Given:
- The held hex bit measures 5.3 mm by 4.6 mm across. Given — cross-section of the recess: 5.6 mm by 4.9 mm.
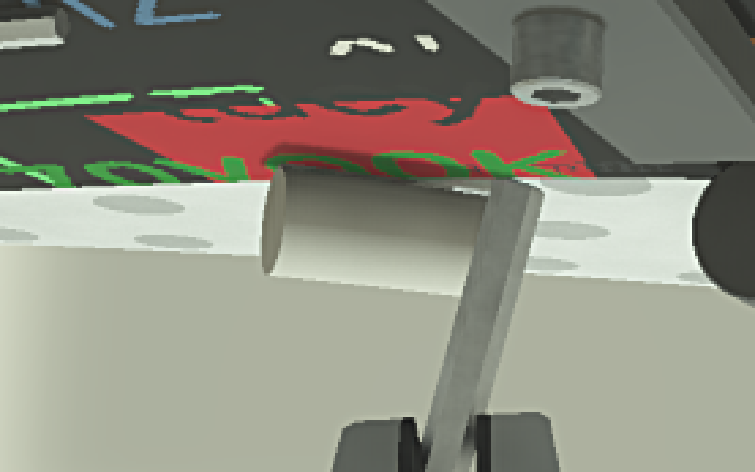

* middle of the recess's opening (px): (556, 95)
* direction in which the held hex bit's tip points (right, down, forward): [0.26, -0.96, -0.03]
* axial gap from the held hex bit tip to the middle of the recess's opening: 11.1 mm
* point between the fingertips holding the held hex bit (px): (447, 427)
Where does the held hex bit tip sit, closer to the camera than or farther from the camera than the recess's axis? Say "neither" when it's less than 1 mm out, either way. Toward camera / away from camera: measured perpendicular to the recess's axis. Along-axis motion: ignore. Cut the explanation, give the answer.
closer
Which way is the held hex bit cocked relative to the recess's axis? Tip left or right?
right
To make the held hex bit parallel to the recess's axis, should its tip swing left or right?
left
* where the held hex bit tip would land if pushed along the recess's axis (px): (525, 75)
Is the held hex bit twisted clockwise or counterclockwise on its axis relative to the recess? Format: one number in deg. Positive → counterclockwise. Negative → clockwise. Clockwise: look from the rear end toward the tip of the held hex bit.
-22.1
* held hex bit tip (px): (519, 184)
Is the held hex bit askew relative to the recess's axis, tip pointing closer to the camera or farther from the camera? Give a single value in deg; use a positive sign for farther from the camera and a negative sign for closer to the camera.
-3.7
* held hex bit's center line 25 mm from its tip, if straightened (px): (505, 441)
